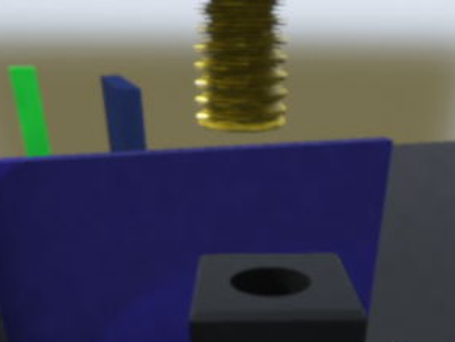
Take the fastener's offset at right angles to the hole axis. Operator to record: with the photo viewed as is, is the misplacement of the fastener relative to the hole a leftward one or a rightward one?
Leftward
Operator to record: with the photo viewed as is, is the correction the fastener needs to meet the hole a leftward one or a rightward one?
Rightward
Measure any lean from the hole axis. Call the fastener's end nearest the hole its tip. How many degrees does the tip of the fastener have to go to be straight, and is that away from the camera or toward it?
3°, toward the camera
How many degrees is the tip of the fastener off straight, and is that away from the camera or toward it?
3°, away from the camera
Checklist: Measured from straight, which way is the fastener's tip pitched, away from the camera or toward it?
The tip is pitched 3° away from the camera.
